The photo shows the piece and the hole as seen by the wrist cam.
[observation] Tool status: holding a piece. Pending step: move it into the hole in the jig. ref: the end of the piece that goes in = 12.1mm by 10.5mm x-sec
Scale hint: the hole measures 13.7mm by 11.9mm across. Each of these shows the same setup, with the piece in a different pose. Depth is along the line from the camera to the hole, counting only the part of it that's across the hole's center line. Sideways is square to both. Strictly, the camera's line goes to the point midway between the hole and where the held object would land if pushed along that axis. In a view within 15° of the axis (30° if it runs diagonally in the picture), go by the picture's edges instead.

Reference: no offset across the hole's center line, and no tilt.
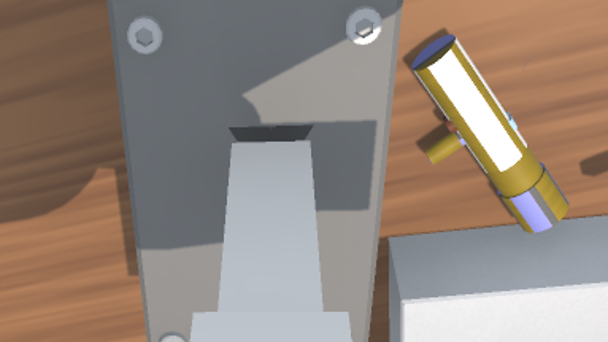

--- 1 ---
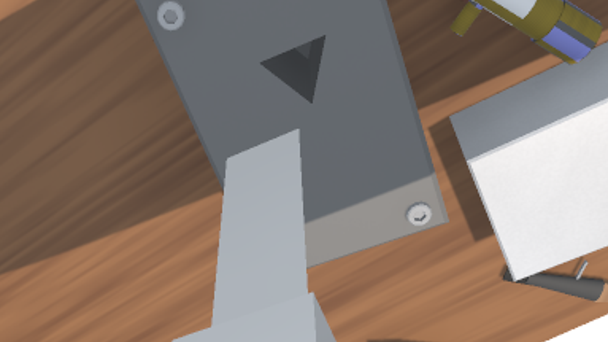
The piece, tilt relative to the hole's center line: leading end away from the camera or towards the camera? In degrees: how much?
0 degrees
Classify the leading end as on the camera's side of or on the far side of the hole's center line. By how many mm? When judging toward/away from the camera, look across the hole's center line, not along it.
0.9 mm to the camera's side
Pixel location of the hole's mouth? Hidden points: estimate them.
[298, 67]

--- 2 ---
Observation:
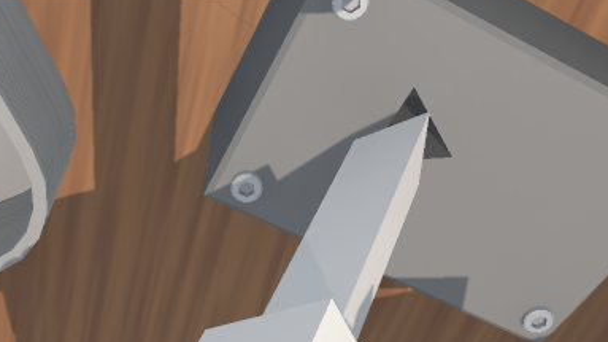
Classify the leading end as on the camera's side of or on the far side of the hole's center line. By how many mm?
1.9 mm to the camera's side
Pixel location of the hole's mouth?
[410, 136]
